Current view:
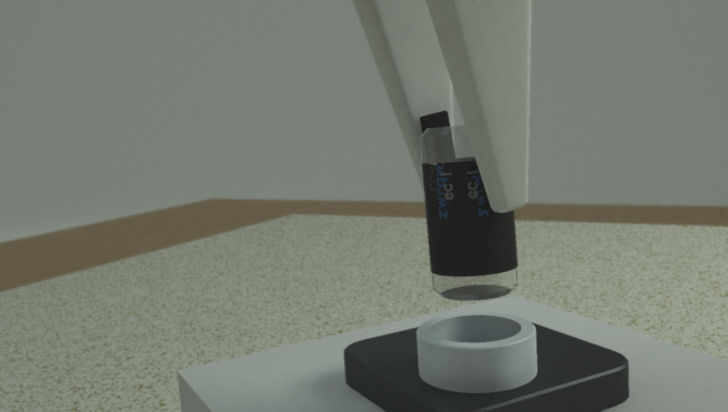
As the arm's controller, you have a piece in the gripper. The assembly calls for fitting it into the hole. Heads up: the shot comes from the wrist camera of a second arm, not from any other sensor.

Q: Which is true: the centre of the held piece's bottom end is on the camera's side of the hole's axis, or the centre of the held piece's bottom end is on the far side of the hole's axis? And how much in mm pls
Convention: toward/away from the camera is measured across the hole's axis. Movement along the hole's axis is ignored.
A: 1.0 mm to the camera's side

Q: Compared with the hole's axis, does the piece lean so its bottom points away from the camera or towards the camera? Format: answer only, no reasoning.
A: towards

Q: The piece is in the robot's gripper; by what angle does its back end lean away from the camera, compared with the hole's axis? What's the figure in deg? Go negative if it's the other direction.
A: 2

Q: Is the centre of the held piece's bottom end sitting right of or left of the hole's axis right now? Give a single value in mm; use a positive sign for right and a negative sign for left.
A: 0.6
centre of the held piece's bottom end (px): [475, 292]
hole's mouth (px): [475, 328]
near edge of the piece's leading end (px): [476, 300]
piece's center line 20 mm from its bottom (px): [470, 218]
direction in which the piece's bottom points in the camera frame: [0.09, 0.99, 0.10]
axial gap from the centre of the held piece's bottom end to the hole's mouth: 10.2 mm
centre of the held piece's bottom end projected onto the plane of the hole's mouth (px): [477, 329]
